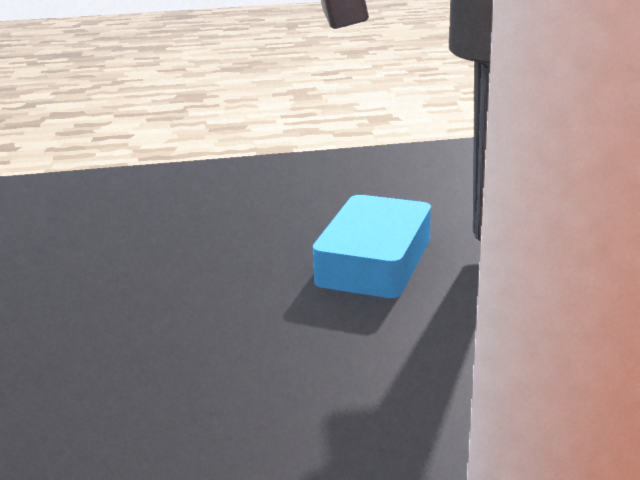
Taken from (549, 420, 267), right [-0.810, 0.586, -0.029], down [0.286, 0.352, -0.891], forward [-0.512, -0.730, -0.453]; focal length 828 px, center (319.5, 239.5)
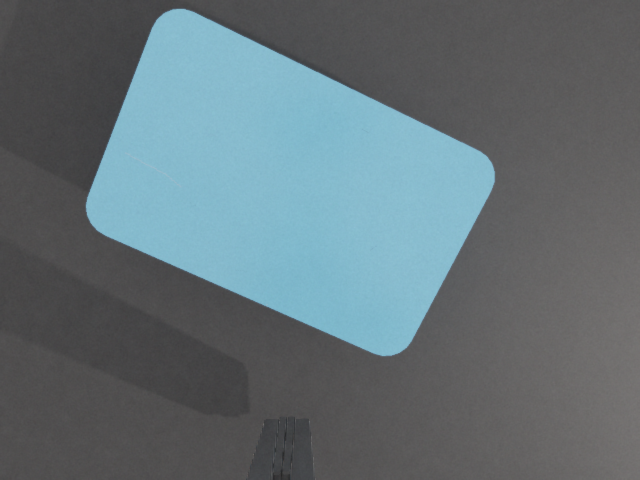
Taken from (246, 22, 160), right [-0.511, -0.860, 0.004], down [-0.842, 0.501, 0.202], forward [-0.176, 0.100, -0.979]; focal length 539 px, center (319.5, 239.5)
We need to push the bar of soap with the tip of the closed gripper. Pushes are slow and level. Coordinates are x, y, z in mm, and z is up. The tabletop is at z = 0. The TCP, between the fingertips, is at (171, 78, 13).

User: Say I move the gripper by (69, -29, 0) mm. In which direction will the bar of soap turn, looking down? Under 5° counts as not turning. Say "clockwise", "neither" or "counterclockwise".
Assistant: clockwise
